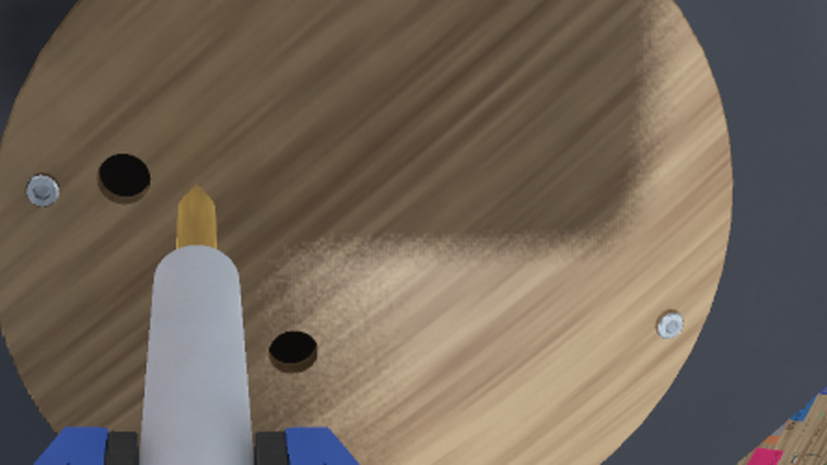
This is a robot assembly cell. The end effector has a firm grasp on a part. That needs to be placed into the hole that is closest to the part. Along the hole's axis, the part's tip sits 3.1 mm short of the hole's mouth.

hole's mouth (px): (123, 179)
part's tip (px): (196, 187)
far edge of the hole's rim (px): (120, 204)
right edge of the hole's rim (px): (150, 183)
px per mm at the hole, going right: 7.1
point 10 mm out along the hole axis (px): (117, 204)
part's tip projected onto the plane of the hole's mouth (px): (196, 179)
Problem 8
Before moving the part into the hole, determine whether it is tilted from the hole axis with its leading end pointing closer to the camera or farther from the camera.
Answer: closer
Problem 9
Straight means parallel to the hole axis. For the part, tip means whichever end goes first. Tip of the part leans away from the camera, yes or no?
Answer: No
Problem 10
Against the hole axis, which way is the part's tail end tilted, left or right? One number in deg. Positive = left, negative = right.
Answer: -1.3
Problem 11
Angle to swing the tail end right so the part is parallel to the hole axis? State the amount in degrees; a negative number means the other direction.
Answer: -1.3
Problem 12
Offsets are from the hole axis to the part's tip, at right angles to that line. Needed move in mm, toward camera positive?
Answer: -1.5 mm
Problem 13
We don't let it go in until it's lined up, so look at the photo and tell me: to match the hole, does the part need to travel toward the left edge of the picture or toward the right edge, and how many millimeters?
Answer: Toward the left edge, 10.2 mm
